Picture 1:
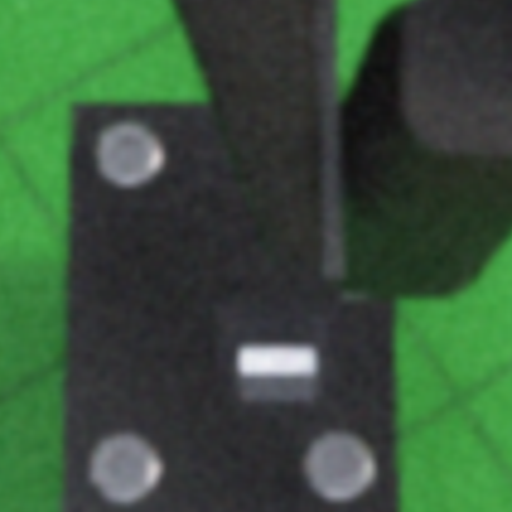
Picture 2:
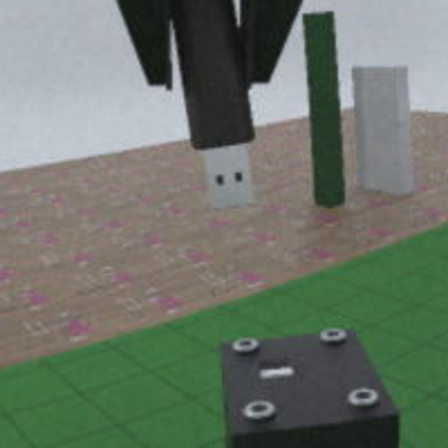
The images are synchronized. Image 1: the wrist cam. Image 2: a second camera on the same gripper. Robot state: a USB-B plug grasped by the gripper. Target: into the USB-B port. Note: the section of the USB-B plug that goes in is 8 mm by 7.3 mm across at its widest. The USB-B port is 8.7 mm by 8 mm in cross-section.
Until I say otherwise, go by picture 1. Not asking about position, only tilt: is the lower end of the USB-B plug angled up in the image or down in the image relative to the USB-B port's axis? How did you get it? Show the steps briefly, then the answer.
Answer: Lower end at [376, 252]
30 mm back along its center line: [442, 139]
If it were straight, that would be at [407, 121]
The difference has a component of 17.2 px down in the image
At about 14.86 px/mm, that's 17.2 / 14.86 = 1.2 mm
Its back end leans asin(1.2 / 30) = 2° that way, so its lower end points up in the image
Answer: Up
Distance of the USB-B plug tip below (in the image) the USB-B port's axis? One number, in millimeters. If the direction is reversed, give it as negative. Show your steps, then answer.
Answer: Lower end at [376, 252], USB-B port at [278, 358]
Gap along the axis ≈ 35.5 mm
Pushed straight in, it lands at [350, 362]
Its miss has a component of 2.8 px down in the image
Scale that way ≈ 10.81 px/mm
Offset = 2.8 / 10.81 = 0.3 mm
Answer: 0.3
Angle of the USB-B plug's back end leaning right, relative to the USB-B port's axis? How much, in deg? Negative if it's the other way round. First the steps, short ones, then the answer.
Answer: Lower end at [376, 252]
30 mm back along its center line: [442, 139]
If it were straight, that would be at [407, 121]
The difference has a component of 35.2 px right
At about 15.69 px/mm, that's 35.2 / 15.69 = 2.2 mm
Its back end leans asin(2.2 / 30) = 4° that way, so its lower end points left
Answer: 4
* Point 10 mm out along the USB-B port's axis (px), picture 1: [281, 331]
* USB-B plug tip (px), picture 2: [232, 204]
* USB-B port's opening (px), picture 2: [276, 368]
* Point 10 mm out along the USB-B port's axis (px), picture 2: [273, 324]
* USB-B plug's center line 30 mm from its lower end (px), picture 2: [208, 48]
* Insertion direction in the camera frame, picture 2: [0.08, 1.00, 0.05]
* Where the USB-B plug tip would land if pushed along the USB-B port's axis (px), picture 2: [243, 370]
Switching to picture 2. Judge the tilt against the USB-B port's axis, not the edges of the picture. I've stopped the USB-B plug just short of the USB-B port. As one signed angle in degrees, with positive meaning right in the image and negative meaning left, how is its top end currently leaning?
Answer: -4°
